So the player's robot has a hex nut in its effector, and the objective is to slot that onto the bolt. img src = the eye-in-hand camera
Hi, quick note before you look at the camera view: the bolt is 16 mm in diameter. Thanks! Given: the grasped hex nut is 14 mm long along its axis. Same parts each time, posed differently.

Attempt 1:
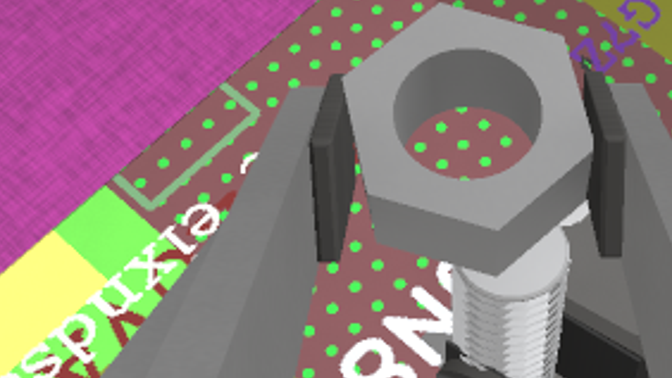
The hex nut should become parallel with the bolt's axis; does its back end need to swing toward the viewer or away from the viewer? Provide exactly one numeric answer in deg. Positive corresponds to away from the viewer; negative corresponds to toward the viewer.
+8
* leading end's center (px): [469, 167]
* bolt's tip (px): [511, 248]
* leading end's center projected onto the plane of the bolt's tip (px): [468, 242]
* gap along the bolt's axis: 17 mm

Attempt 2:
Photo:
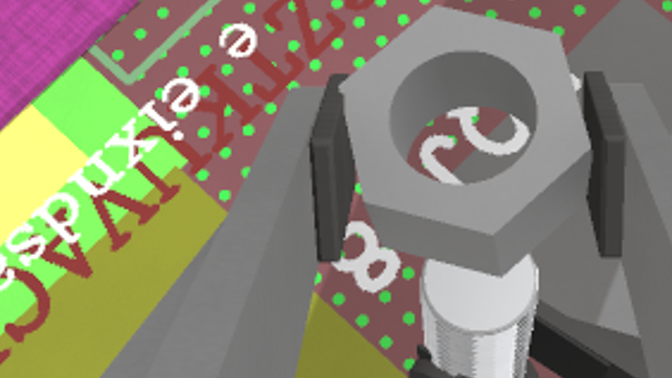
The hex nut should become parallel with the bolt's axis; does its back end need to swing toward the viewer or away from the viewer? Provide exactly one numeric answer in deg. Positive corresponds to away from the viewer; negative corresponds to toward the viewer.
0
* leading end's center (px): [473, 167]
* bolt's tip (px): [479, 278]
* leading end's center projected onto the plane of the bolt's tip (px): [472, 225]
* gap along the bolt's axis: 18 mm

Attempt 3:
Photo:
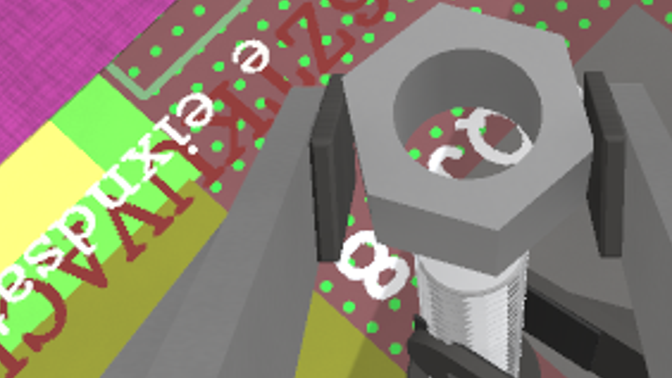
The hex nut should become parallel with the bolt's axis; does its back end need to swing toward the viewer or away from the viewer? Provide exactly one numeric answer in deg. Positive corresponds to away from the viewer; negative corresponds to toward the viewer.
0
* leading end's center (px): [469, 167]
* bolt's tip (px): [470, 242]
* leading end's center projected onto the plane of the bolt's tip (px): [470, 242]
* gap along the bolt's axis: 22 mm

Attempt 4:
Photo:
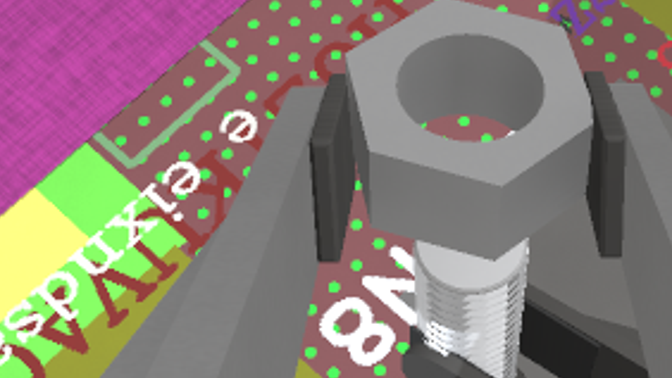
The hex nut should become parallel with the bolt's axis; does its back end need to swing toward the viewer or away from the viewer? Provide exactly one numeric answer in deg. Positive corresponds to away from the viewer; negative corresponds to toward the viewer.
-9
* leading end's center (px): [465, 165]
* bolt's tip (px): [470, 241]
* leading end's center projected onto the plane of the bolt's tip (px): [464, 253]
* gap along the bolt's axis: 22 mm

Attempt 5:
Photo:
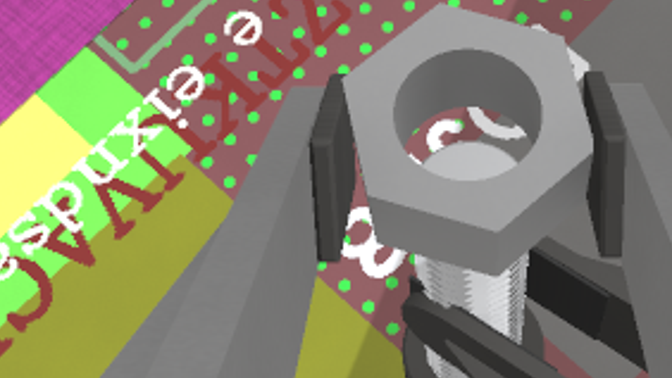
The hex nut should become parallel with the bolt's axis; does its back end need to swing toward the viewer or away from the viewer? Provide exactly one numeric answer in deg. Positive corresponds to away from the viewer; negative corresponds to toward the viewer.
0
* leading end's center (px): [469, 167]
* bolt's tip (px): [469, 193]
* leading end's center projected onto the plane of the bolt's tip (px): [469, 195]
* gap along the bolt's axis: 8 mm
